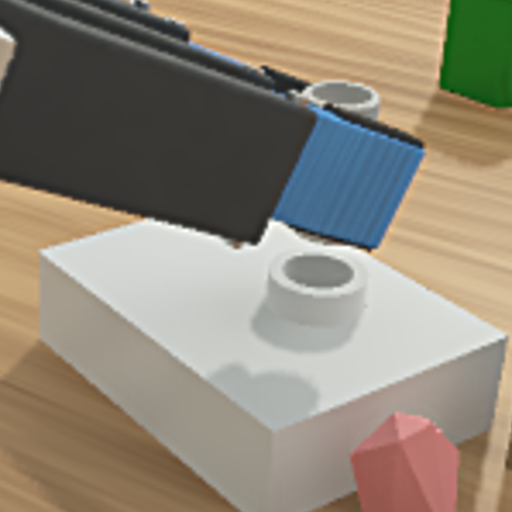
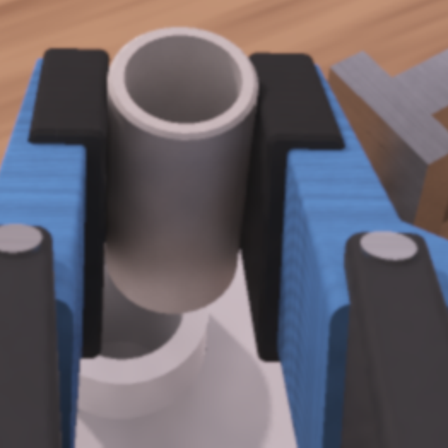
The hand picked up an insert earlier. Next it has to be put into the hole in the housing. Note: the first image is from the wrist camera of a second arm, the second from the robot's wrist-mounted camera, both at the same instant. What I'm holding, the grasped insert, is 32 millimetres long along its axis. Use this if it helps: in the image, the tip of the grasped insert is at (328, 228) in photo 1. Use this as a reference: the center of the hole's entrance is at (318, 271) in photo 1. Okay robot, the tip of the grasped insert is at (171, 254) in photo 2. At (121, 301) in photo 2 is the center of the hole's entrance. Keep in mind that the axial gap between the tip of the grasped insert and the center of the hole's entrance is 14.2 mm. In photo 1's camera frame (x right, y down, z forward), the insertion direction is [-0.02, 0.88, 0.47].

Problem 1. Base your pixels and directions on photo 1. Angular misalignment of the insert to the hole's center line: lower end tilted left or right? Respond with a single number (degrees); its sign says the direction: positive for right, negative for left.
0
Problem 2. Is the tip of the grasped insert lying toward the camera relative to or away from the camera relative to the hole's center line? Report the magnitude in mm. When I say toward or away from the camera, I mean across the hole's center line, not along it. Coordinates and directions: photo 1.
Toward, 6.4 mm
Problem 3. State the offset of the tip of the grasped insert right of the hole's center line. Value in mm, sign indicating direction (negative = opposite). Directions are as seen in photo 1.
1.3
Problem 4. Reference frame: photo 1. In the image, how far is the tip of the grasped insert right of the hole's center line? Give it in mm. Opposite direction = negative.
1.3
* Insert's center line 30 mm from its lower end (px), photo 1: (340, 100)
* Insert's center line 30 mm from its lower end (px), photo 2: (182, 87)
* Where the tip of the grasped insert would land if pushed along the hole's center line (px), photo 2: (167, 321)
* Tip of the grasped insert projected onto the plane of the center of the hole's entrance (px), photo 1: (322, 284)
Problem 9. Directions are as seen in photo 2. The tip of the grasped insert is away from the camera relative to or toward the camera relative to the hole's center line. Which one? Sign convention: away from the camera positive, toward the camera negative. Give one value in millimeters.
-2.6
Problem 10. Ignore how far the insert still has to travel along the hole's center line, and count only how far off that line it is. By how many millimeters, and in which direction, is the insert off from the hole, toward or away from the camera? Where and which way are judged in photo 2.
2.6 mm toward the camera
